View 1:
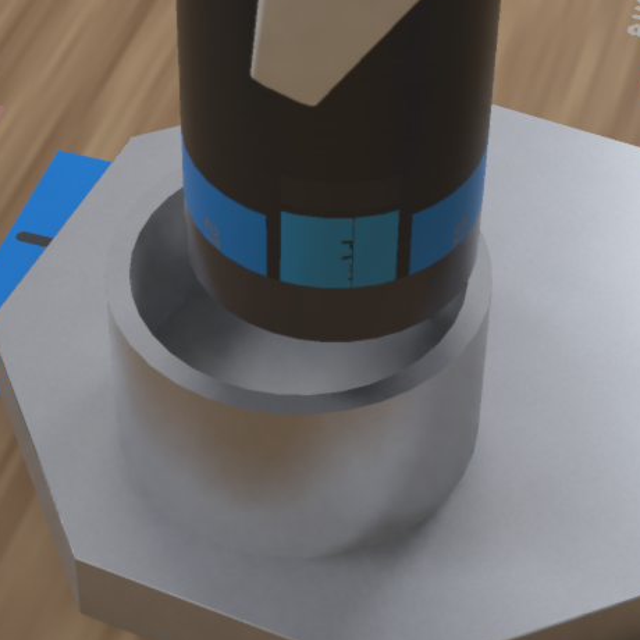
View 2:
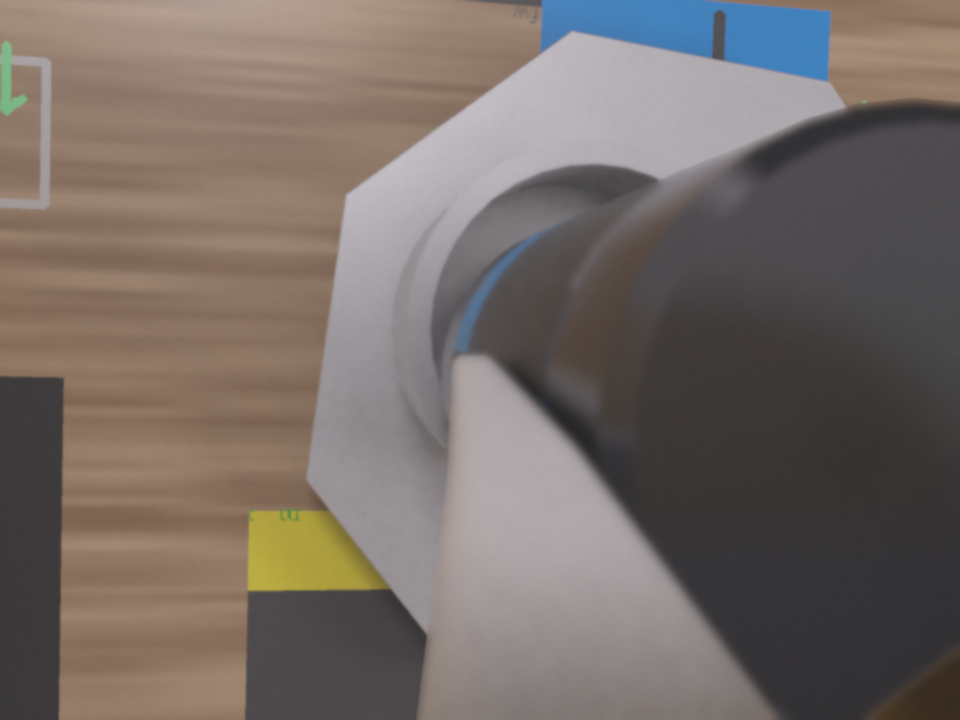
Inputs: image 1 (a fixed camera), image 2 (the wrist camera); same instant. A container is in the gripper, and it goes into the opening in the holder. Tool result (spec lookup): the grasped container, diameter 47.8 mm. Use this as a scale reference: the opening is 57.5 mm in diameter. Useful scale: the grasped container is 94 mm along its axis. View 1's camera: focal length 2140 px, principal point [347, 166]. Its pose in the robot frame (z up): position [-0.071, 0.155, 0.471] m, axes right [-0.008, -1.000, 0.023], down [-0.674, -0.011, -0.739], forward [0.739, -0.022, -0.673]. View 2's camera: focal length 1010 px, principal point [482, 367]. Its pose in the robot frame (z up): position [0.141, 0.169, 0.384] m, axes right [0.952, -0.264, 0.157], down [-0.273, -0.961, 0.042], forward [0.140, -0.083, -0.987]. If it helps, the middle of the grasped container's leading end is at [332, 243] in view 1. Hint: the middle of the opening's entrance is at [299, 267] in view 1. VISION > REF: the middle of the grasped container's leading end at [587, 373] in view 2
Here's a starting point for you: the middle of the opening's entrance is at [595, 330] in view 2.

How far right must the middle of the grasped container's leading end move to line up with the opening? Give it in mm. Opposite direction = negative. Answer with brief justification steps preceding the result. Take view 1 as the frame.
Leading end at [332, 243], opening at [299, 267]
Gap along the axis ≈ 11.8 mm
Pushed straight in, it lands at [330, 294]
Its miss has a component of 32.3 px right
Scale that way ≈ 5.93 px/mm
Offset = 32.3 / 5.93 = 5.4 mm
=> -5.4
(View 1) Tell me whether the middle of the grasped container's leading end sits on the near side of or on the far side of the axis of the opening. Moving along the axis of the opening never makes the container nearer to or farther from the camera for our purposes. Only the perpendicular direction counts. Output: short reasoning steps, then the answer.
View 1: leading end at [332, 243], opening at [299, 267]
View 2: leading end at [587, 373], opening at [595, 330]
Let g be the gap along the axis, d the offset away from view 1's camera, and s the offset to the right in view 1
s ≈ 5.4 mm
In view 1 it looks 4.0 mm out along the axis: 0.71 g + 0.71 d - 0.01 s = 4.0
In view 2 it looks -1.1 mm out along the axis: 0.27 g + 0.92 d + 0.27 s = -1.1
Solving: g = 12.0 mm, d = -6.3 mm
=> near side
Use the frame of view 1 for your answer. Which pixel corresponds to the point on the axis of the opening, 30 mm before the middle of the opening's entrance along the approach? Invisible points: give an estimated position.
[300, 135]
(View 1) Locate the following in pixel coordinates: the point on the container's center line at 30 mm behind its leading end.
[335, 104]
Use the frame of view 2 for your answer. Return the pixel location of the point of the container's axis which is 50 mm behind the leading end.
[702, 394]
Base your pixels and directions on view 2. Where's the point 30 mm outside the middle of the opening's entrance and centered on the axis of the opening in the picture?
[650, 331]
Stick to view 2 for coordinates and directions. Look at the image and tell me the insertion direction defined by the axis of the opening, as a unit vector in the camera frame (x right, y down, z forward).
[-0.16, -0.04, 0.99]
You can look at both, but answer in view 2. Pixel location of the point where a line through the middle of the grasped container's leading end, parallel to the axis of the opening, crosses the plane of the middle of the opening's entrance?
[569, 370]
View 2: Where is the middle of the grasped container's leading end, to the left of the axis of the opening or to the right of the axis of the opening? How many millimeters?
left, 4.5 mm
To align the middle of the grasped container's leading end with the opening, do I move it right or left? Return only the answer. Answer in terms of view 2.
right
